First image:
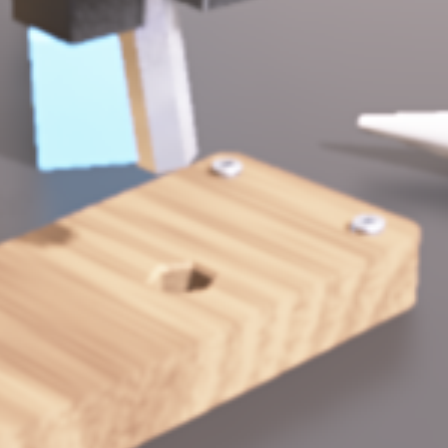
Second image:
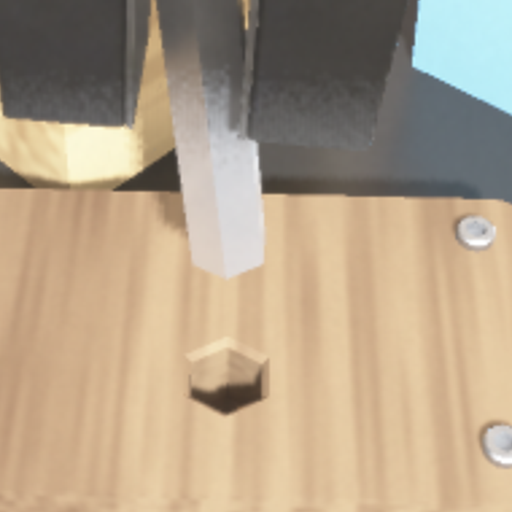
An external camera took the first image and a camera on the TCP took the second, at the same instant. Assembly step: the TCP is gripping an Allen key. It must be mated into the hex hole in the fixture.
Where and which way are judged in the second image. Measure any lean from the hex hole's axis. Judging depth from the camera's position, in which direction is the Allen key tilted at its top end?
Away from the camera's position
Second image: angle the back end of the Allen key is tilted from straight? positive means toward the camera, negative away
-4°
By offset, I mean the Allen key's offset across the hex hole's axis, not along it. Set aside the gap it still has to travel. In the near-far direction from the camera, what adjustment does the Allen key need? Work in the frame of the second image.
Move it nearer the camera.
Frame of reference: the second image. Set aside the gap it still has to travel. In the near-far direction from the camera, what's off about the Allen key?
It's too far from the camera.
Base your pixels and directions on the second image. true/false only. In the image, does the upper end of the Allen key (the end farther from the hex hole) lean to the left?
true
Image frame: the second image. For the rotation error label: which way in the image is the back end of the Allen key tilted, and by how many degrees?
Left, 5°
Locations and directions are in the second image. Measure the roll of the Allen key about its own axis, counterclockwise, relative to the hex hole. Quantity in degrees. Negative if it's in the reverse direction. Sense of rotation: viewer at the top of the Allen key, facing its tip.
-3
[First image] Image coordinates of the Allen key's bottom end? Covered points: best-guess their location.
(167, 162)
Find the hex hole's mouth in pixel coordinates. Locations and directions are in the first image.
(181, 277)
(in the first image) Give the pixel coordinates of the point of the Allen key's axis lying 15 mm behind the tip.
(150, 44)
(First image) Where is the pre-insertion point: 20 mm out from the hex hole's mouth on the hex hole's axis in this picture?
(179, 127)
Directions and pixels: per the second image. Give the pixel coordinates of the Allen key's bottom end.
(229, 253)
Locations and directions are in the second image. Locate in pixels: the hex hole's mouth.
(226, 375)
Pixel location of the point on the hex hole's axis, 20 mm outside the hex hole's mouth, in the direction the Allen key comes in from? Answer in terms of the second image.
(227, 232)
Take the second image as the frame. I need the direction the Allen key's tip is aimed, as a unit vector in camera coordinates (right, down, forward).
[0.09, 0.79, 0.61]
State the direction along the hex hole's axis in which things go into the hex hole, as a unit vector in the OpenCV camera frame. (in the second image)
[-0.01, 0.74, 0.67]
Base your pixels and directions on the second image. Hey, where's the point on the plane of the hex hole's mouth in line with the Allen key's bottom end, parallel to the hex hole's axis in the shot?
(228, 356)
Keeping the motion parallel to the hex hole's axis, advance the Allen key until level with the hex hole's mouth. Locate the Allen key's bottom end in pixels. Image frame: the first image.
(170, 271)
